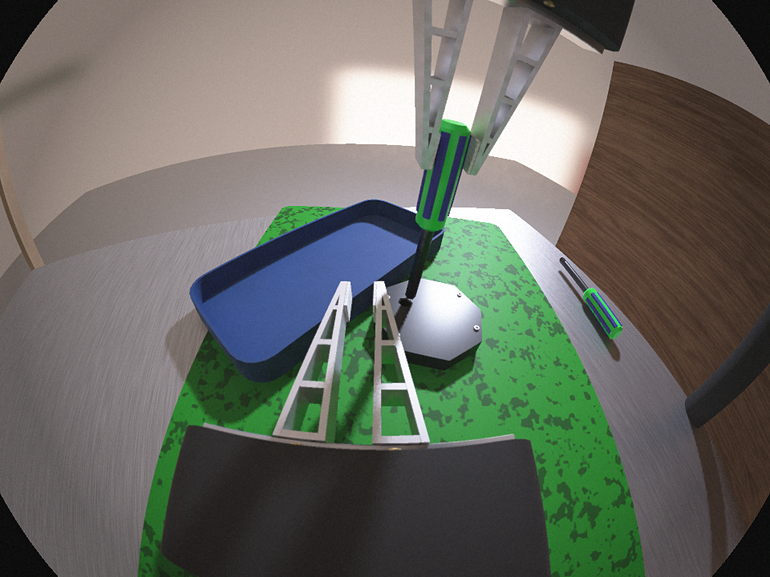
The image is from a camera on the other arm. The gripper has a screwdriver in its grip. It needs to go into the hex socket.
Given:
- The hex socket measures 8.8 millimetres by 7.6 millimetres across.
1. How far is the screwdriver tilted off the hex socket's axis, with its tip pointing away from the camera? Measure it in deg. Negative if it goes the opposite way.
+5

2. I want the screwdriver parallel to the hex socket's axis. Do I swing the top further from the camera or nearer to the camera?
Further

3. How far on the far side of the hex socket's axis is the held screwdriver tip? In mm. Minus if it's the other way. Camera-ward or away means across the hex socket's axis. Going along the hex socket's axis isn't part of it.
+5.0

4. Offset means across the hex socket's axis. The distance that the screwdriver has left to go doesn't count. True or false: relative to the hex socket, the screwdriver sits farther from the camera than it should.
True

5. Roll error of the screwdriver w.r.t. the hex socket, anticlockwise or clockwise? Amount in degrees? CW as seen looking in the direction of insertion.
Unclear from this view: probably between 24° clockwise and 8° anticlockwise. A closer look or another angle would help.

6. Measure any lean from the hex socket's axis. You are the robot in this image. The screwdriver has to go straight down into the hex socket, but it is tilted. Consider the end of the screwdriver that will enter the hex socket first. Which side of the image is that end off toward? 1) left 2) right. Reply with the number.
1

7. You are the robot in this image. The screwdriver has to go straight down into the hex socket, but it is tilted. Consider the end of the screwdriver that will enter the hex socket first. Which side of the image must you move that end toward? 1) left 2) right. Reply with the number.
2
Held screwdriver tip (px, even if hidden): (410, 296)
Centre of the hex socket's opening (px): (404, 302)
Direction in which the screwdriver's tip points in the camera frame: [-0.12, 0.69, 0.72]
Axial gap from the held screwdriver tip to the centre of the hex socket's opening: 3.0 mm
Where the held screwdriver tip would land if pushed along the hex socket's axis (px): (409, 298)
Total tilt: 6°
